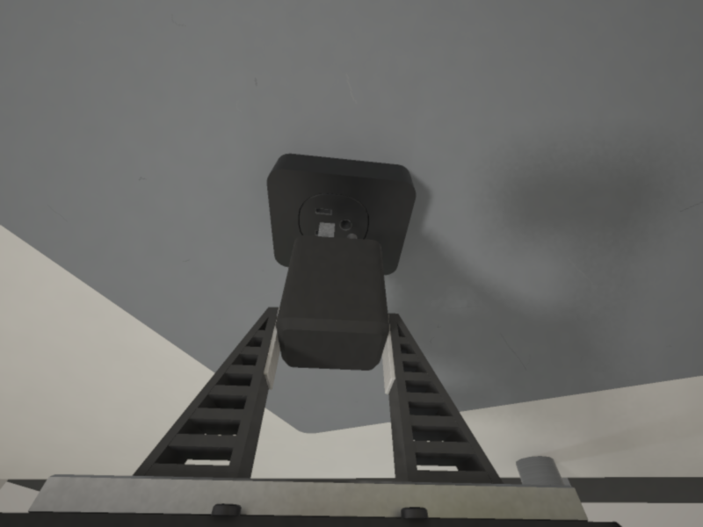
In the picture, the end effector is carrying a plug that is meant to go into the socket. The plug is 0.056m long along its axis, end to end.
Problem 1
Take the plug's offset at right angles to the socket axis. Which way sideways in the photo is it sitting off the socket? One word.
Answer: right

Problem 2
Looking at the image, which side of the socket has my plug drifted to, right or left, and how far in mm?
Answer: Right, 3 mm

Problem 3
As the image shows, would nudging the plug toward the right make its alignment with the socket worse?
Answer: Yes

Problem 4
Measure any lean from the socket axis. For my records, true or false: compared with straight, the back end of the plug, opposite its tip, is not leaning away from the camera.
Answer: False

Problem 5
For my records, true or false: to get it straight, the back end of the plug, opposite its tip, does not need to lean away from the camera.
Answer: True

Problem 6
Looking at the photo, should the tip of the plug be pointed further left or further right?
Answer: It should be pointed further right.

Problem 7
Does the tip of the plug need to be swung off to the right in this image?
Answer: Yes.

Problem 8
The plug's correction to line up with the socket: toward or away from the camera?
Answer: Away

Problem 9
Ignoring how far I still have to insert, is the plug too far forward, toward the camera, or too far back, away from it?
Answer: It's too far forward.
